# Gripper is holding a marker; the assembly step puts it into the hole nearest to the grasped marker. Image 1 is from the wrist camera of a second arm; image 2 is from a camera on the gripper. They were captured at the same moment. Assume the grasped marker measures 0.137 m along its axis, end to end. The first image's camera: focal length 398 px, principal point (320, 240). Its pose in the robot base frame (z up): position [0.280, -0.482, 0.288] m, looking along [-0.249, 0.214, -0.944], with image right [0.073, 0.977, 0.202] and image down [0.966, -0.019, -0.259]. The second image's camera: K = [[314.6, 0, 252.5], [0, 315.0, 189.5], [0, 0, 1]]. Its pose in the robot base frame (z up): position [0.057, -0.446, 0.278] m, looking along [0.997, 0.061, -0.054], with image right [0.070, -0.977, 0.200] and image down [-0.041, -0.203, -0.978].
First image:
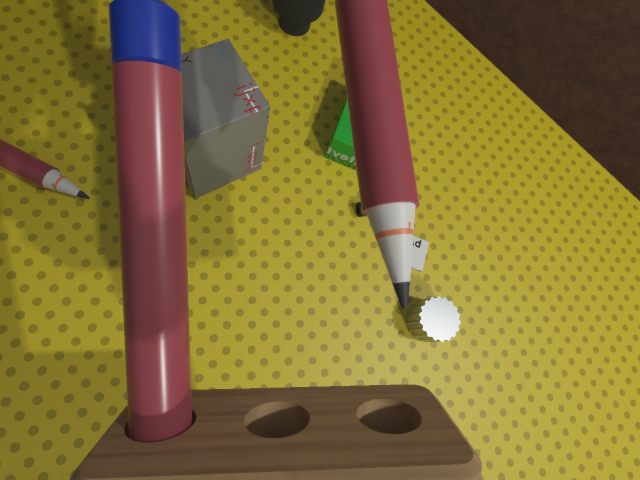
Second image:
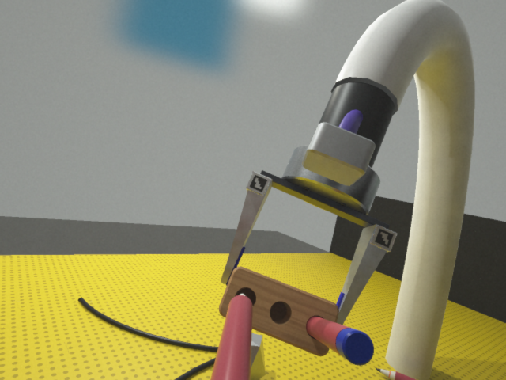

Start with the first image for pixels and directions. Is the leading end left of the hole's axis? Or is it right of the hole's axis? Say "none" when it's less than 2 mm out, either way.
Right
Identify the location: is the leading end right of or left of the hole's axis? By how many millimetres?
3.3 mm right
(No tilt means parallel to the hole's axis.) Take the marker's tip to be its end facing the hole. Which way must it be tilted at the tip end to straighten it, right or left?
left
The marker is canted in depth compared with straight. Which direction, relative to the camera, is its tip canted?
Toward the camera
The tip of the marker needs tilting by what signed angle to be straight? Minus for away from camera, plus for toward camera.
-15°
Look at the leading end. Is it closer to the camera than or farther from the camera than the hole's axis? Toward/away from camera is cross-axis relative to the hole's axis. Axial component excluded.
Closer
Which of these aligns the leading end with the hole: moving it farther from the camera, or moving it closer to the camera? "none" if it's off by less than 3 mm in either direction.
none
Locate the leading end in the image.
(404, 308)
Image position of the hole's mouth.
(388, 415)
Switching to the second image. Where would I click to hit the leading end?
(242, 293)
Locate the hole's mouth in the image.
(245, 298)
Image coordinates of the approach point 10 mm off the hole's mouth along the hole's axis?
(245, 298)
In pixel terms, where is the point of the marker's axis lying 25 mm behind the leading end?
(240, 306)
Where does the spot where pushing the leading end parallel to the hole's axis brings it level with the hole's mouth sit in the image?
(243, 294)
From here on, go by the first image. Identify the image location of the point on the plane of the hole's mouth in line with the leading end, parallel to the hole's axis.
(401, 420)
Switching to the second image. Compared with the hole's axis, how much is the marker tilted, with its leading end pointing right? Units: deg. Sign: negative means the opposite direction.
+1
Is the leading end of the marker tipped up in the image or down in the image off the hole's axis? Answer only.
Up
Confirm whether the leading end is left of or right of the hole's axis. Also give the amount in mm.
1.6 mm left
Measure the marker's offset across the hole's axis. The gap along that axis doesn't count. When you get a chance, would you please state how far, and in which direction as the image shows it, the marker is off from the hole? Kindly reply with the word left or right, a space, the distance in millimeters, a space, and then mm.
left 1.6 mm
